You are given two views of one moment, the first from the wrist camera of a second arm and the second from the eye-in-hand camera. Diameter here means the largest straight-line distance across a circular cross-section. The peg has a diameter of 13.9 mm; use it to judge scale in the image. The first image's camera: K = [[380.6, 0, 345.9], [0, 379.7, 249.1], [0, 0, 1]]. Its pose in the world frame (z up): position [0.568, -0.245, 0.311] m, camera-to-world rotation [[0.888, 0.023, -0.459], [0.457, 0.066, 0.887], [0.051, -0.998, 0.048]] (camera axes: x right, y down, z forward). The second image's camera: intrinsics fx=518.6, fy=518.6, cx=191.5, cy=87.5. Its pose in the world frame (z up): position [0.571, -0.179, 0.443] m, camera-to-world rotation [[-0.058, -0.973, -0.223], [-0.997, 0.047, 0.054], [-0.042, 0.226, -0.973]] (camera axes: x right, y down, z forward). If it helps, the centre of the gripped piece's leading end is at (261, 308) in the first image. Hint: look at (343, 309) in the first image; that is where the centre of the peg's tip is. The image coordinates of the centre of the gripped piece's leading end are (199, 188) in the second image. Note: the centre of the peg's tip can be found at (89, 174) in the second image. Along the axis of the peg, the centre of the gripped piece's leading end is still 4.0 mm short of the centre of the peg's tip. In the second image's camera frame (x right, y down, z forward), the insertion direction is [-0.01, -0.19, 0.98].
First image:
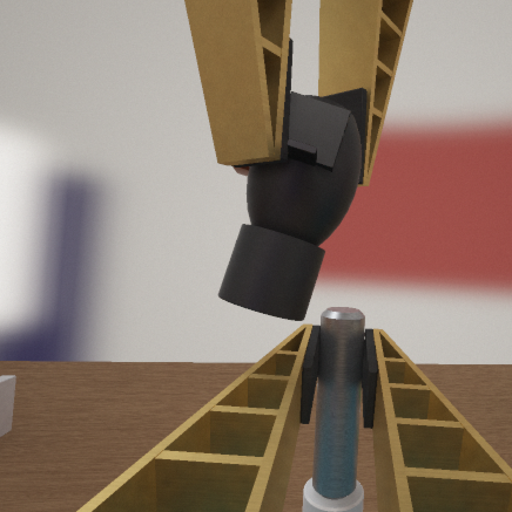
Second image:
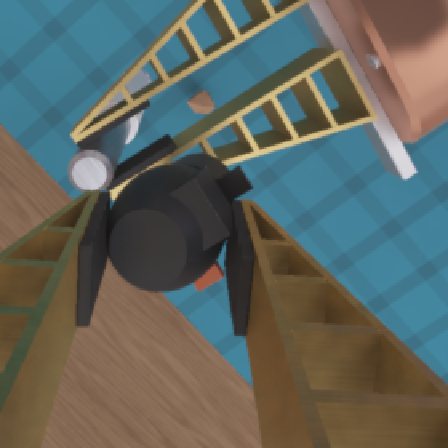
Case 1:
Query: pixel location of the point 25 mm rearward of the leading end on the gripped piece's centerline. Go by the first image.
(293, 210)

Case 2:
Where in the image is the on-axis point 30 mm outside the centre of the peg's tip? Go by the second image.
(67, 217)

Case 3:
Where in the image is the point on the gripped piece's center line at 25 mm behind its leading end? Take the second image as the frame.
(179, 212)

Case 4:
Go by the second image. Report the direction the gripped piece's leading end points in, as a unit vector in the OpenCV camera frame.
[0.22, -0.04, 0.97]

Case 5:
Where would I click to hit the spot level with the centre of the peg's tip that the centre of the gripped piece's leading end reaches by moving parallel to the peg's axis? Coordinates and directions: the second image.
(199, 183)

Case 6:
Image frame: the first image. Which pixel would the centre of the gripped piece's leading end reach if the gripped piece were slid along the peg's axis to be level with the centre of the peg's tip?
(260, 324)

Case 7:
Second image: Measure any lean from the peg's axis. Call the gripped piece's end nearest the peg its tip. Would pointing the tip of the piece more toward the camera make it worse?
No

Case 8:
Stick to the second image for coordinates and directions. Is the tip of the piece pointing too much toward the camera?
No
